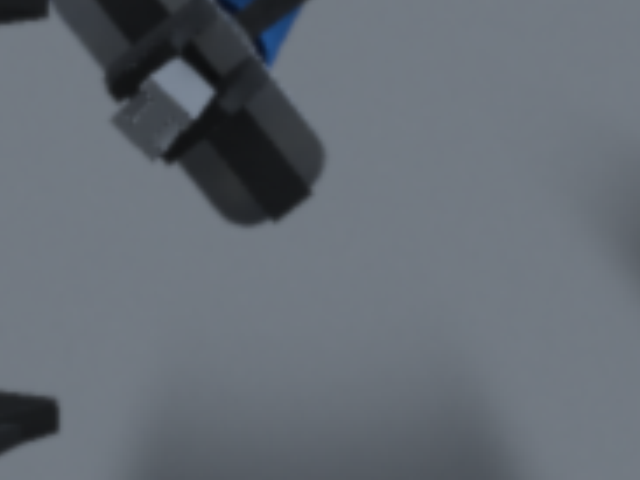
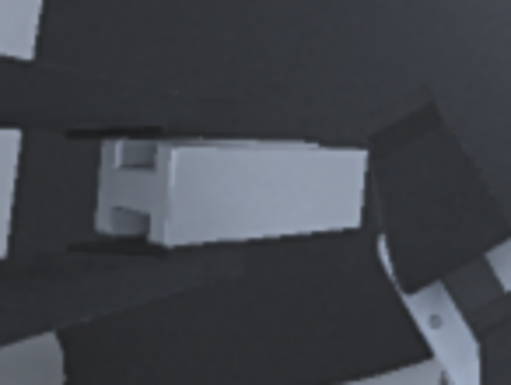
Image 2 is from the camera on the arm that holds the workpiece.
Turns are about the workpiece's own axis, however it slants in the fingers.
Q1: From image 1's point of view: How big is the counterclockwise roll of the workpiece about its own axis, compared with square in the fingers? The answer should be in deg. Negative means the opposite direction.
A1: 8

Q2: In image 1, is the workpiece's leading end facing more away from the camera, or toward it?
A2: toward
